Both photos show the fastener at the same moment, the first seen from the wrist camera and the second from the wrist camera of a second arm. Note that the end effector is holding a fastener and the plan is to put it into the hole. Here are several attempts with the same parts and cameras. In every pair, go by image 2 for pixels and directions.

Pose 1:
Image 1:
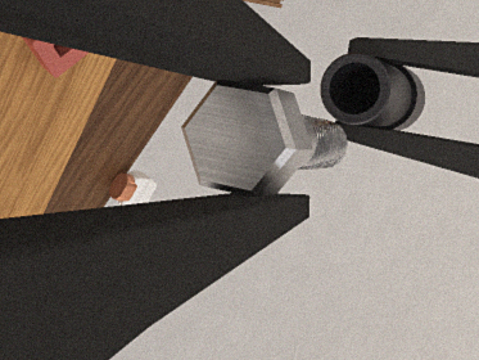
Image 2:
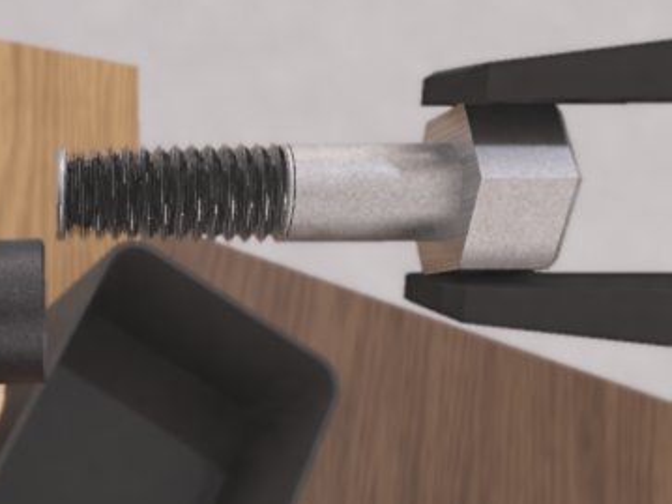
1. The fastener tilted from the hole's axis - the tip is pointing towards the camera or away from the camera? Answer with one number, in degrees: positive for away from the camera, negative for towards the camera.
0
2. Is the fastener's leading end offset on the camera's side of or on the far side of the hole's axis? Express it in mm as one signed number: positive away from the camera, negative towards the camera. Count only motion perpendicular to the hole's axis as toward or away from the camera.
5.6
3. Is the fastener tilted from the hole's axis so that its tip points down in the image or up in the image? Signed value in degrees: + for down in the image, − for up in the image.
-2
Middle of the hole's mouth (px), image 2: (45,311)
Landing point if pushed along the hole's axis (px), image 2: (42,194)
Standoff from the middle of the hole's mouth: 1.6 mm

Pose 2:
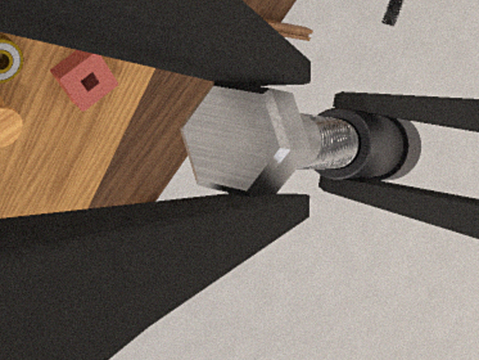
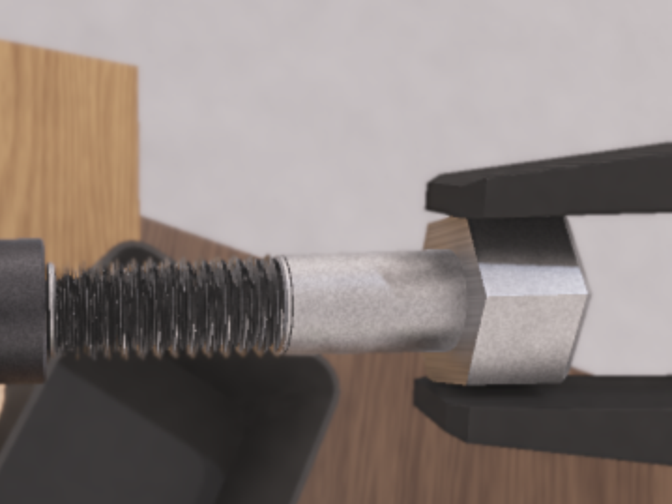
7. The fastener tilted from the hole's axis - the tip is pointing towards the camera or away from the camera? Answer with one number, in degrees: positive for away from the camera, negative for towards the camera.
0
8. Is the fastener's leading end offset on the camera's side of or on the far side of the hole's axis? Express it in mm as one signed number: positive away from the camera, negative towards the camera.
0.0
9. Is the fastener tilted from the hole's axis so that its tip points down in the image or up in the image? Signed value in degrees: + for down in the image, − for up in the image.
0
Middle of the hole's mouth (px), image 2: (45,311)
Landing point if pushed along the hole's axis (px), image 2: (45,311)
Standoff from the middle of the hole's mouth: 0.2 mm

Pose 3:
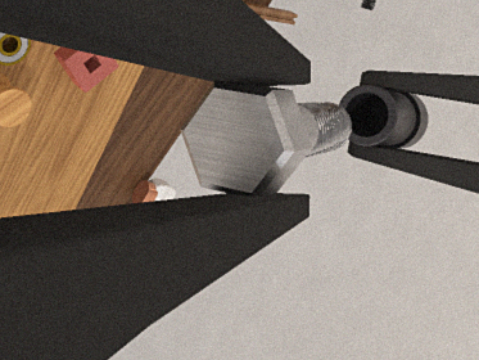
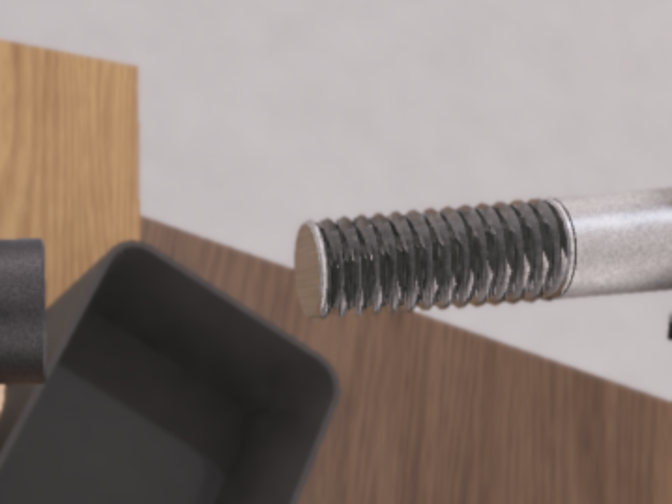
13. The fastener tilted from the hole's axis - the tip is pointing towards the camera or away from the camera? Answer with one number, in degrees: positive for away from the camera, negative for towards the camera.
0
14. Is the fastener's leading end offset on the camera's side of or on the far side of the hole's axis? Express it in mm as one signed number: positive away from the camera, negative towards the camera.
1.8
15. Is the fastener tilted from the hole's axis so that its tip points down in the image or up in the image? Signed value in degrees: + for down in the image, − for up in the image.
3
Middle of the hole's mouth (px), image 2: (45,311)
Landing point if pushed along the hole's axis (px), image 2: (44,277)
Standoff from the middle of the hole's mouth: 30.3 mm

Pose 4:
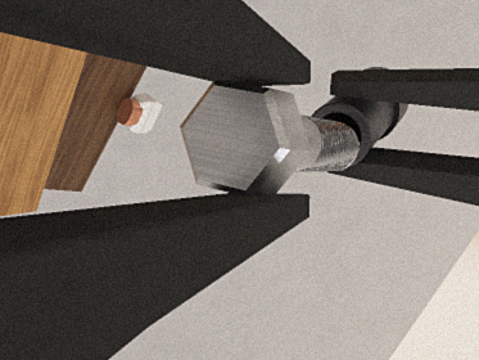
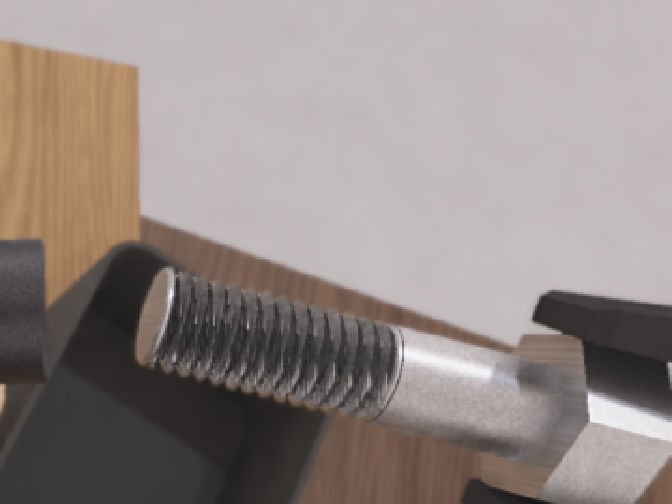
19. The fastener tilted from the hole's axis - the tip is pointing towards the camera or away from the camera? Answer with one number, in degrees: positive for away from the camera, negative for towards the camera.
-6
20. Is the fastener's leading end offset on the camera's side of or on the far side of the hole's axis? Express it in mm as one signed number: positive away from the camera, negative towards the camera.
-2.7
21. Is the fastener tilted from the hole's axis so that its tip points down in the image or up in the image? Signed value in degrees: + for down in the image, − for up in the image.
-16
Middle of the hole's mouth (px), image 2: (45,311)
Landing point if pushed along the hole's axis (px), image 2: (45,317)
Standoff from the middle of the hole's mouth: 12.0 mm

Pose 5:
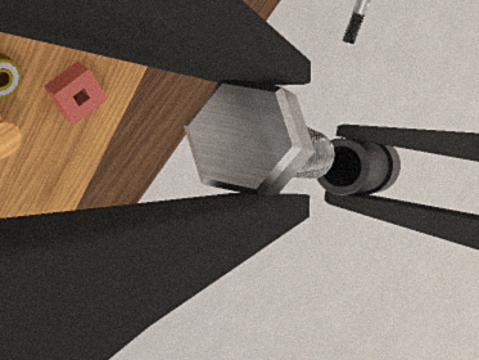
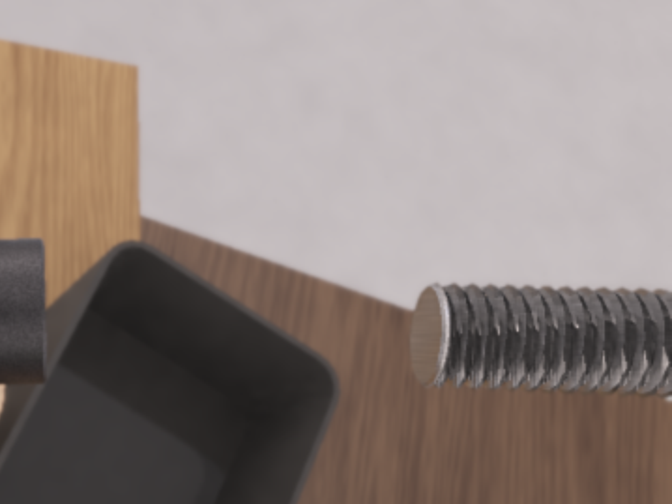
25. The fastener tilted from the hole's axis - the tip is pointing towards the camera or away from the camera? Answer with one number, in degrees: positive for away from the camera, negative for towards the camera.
3
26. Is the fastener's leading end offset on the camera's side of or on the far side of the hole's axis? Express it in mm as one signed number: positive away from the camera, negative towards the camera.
-2.1
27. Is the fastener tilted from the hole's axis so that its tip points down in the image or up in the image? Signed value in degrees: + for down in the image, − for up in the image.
-3
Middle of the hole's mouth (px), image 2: (45,311)
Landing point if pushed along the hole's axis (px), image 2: (46,342)
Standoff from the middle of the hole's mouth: 42.2 mm

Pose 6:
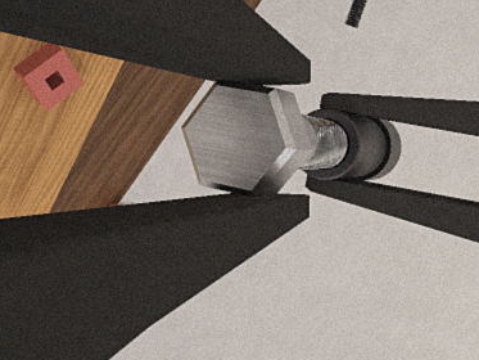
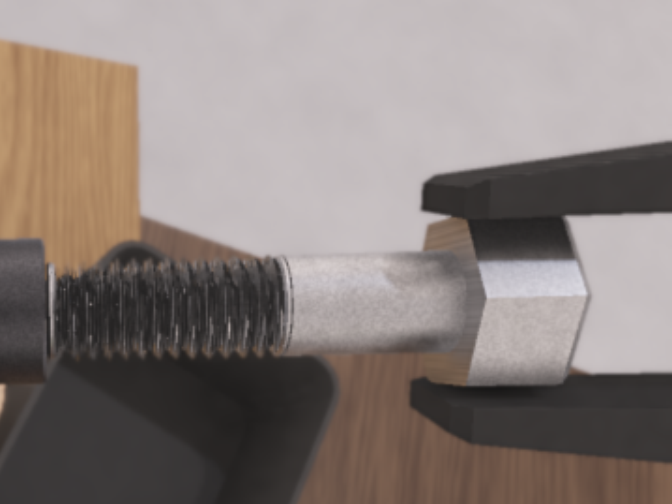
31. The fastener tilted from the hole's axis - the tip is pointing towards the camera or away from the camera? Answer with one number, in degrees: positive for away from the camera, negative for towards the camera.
0
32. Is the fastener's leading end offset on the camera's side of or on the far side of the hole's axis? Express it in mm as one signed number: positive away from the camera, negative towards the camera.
0.0
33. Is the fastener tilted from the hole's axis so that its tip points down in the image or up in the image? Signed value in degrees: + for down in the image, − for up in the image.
0
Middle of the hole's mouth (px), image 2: (45,311)
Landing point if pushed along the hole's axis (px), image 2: (45,311)
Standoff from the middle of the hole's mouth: 0.1 mm
